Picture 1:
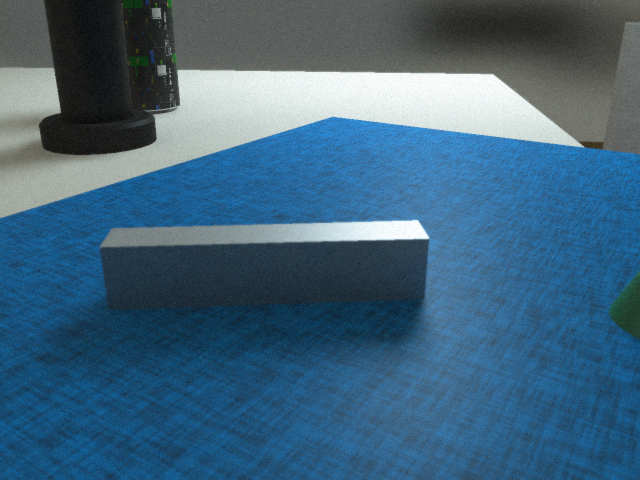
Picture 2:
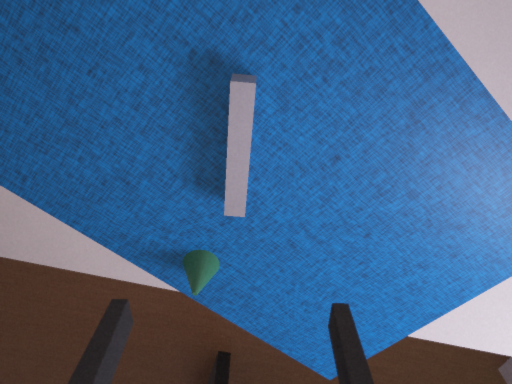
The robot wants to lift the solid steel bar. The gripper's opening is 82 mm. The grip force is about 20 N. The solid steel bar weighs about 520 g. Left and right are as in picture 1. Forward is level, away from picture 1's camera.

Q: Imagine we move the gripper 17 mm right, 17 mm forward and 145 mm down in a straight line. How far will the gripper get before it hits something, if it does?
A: All the way
